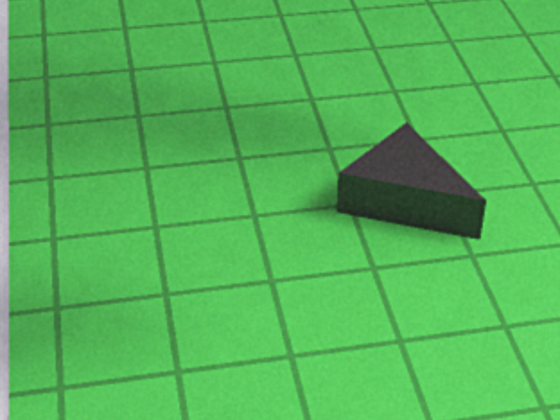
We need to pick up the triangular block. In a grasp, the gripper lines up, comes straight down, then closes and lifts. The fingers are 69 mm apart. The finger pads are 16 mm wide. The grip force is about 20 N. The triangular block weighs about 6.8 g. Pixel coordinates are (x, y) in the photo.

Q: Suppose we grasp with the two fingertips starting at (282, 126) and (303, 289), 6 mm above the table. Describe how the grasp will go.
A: The fingers miss it, and close on air.
